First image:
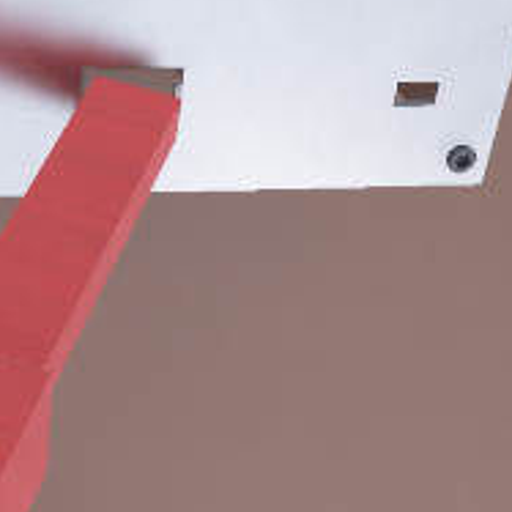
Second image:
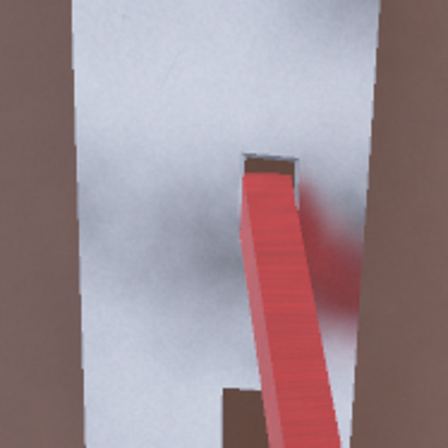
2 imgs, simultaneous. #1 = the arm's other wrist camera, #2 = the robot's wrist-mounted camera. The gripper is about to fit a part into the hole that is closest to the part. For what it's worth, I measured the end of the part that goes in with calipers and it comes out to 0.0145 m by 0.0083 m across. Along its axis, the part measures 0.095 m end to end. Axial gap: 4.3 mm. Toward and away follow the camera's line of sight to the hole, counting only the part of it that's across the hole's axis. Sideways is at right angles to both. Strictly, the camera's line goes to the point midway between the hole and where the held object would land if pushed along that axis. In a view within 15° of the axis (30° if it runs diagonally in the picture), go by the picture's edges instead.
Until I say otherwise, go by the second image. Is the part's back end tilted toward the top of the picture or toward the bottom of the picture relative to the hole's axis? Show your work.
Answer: Tip at (264, 206)
50 mm back along its center line: (299, 417)
If it were straight, that would be at (233, 275)
The difference has a component of 158.5 px toward the bottom of the picture
At about 6.49 px/mm, that's 158.5 / 6.49 = 24.4 mm
Its back end leans asin(24.4 / 50) = 29° that way, so its tip points toward the top of the picture
Final answer: Down
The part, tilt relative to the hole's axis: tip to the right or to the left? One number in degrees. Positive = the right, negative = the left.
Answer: -8
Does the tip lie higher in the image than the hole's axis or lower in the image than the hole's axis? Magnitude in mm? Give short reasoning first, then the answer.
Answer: Tip at (264, 206), hole at (268, 202)
Gap along the axis ≈ 4.3 mm
Pushed straight in, it lands at (266, 202)
Its miss has a component of 0.3 px toward the top of the picture
Scale that way ≈ 5.5 px/mm
Offset = 0.3 / 5.5 = 0.1 mm
Final answer: Higher, 0.1 mm
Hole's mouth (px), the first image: (131, 97)
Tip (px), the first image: (136, 107)
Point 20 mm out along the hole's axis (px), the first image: (155, 155)
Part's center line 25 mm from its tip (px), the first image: (84, 202)
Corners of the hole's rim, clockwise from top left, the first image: (87, 72), (179, 71), (173, 122), (83, 123)
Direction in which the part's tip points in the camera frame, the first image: [0.34, -0.69, 0.64]
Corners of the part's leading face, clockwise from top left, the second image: (242, 173), (290, 174), (285, 237), (239, 237)
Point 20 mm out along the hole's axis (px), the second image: (258, 224)
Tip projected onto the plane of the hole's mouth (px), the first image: (131, 96)
